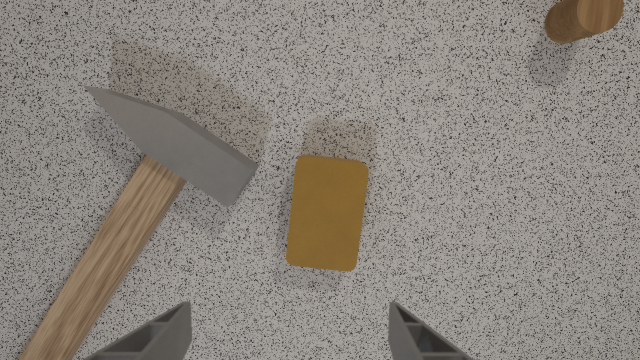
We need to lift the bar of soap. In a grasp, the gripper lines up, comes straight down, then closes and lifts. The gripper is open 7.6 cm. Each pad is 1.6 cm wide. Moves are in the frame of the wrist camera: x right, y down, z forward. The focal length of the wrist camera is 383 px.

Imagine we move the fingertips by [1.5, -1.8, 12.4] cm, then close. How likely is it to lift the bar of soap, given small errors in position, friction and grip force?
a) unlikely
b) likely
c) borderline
c

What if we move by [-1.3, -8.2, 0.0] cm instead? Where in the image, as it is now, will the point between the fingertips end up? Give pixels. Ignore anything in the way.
[257, 108]

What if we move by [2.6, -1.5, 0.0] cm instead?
[358, 281]

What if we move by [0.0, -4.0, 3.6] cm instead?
[296, 209]

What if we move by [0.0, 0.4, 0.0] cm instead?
[290, 330]

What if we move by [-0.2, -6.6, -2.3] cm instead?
[278, 143]

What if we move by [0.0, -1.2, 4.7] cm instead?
[297, 262]

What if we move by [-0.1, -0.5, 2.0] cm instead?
[290, 293]

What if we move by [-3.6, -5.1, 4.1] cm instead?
[223, 187]
